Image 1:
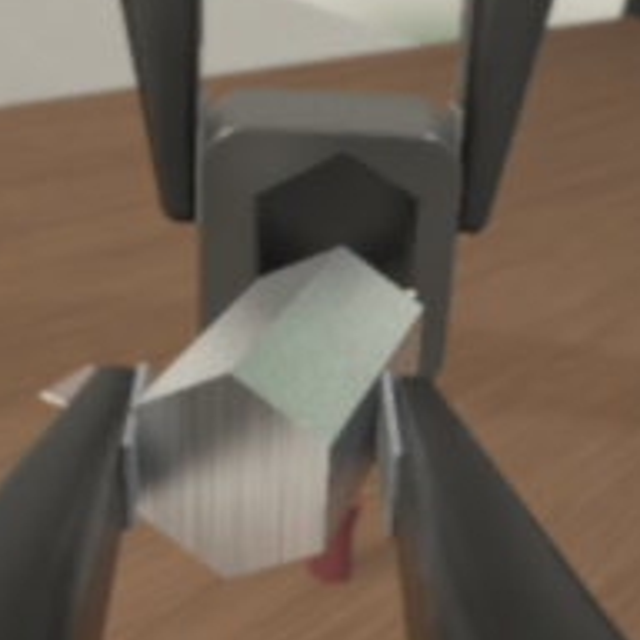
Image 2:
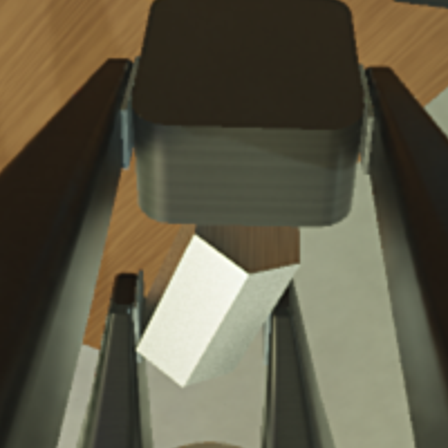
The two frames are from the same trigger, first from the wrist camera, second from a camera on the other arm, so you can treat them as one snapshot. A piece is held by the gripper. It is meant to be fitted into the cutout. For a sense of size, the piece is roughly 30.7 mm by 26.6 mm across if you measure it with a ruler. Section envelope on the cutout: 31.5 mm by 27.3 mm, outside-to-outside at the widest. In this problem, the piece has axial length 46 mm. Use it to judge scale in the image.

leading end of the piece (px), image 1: (337, 337)
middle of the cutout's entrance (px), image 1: (337, 246)
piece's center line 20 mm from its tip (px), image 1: (295, 391)
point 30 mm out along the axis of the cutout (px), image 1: (344, 314)
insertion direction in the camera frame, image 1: [-0.04, -0.44, 0.89]
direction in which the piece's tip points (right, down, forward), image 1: [0.30, -0.42, 0.85]
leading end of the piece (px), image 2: (249, 225)
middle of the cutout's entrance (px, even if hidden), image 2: (254, 160)
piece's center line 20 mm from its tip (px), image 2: (220, 276)
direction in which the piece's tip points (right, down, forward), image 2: [0.38, -0.74, -0.55]
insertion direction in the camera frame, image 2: [0.05, -0.81, -0.58]
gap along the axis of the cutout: 25.8 mm
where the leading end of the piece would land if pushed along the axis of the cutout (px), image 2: (251, 143)
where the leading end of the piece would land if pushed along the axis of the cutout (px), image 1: (332, 276)
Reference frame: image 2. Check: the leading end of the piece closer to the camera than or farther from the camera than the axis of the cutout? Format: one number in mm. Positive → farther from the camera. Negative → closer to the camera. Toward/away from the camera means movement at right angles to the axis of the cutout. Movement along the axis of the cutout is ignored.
5.7
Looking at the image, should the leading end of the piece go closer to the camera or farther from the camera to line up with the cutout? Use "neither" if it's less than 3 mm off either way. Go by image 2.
closer
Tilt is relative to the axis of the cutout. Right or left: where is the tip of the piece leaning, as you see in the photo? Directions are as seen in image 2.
right
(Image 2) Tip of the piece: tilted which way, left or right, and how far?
20° to the right
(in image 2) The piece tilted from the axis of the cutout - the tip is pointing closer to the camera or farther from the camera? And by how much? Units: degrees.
1° closer
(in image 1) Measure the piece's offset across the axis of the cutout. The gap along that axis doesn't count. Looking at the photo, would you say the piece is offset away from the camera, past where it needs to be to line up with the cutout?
Yes
